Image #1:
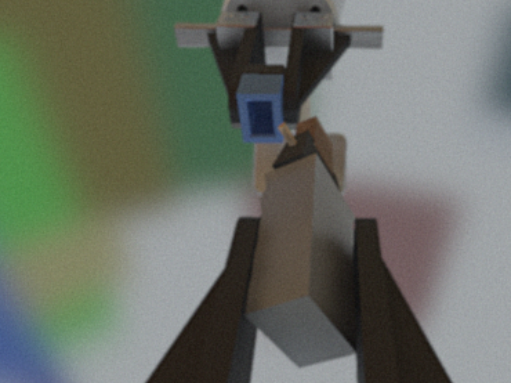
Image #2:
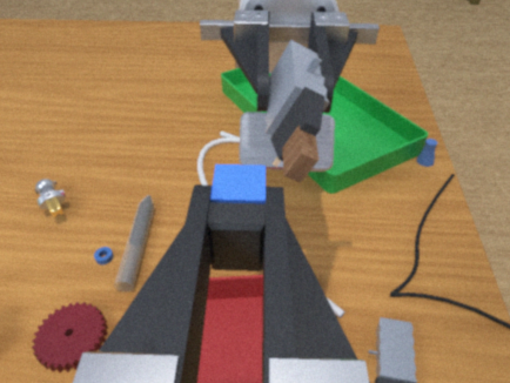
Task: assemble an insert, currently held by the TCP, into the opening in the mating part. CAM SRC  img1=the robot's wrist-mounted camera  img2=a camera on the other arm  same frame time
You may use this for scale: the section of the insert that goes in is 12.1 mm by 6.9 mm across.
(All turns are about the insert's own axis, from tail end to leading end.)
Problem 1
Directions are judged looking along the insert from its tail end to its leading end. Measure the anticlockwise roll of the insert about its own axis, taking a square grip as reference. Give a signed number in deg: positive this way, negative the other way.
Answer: 26.4
